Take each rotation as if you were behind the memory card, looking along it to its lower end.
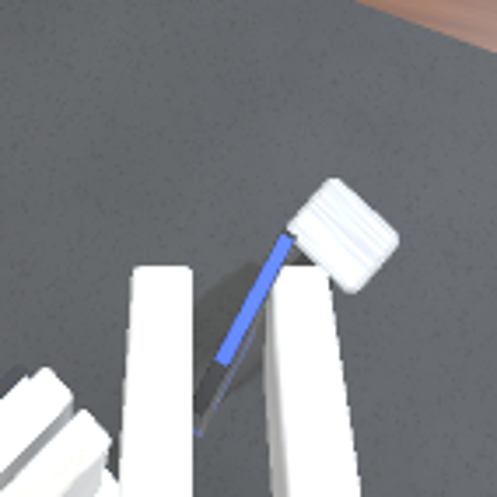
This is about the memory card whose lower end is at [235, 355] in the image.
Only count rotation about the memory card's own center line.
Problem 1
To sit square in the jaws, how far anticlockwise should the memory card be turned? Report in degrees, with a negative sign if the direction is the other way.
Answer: 30
